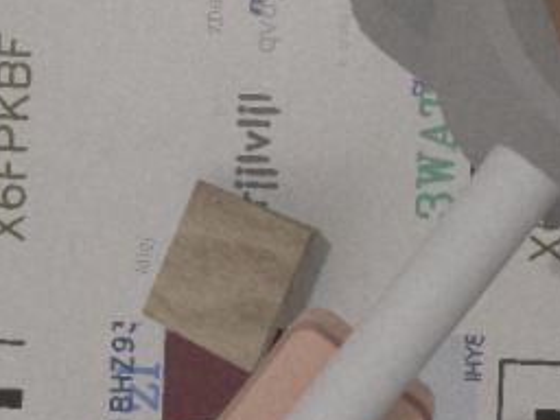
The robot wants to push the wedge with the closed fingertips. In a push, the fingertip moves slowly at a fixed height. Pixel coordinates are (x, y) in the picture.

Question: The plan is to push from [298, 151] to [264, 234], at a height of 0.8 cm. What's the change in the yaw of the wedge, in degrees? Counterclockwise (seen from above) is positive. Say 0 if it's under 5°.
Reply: 0
